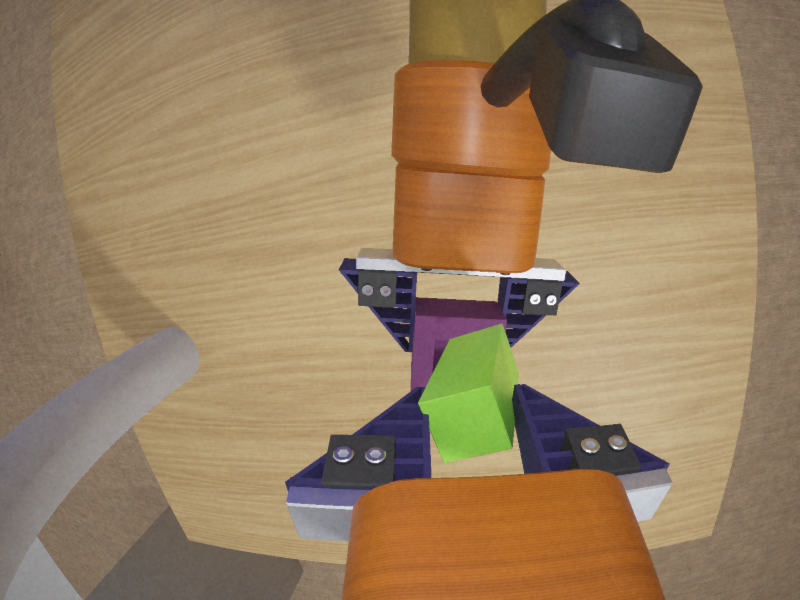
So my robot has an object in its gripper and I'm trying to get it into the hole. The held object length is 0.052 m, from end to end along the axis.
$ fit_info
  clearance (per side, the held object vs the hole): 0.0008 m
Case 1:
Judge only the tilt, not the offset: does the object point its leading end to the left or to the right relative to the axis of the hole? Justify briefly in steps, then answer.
Leading end at (484, 355)
50 mm back along its center line: (466, 422)
If it were straight, that would be at (509, 427)
The difference has a component of 40.0 px to the left
At about 3.46 px/mm, that's 40.0 / 3.46 = 11.6 mm
Its back end leans asin(11.6 / 50) = 13° that way, so its leading end points to the right
Final answer: Right

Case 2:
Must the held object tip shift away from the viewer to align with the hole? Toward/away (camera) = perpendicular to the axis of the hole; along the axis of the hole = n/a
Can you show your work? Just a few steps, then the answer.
Leading end at (484, 355), hole at (458, 364)
Gap along the axis ≈ 26.5 mm
Pushed straight in, it lands at (475, 331)
Its miss has a component of 27.5 px toward the viewer
Scale that way ≈ 2.0 px/mm
Offset = 27.5 / 2.0 = 13.8 mm
Final answer: Yes

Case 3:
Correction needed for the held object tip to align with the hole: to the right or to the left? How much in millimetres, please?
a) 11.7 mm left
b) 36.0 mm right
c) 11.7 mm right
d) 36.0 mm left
a

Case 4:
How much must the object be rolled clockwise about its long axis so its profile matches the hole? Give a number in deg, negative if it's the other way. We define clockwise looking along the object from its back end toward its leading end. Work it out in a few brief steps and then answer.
Across its leading end, its midline runs from (459, 363) to (510, 348)
Matched to the hole, that would run from (457, 352) to (511, 359)
So it's rolled about 25° anticlockwise
Final answer: 25

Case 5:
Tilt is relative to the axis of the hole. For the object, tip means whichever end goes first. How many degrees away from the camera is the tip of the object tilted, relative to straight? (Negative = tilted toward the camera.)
5°

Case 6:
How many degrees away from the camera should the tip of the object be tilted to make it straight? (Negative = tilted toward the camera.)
-5°

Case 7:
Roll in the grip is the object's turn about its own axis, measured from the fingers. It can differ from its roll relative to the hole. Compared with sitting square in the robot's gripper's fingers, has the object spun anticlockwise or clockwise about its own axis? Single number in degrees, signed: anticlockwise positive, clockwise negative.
21

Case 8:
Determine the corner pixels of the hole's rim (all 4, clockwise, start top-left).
(435, 340), (486, 342), (480, 387), (431, 385)

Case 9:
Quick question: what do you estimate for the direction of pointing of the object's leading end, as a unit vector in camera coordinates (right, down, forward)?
[0.28, -0.27, 0.92]

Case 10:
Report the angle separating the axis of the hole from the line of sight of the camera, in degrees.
27°
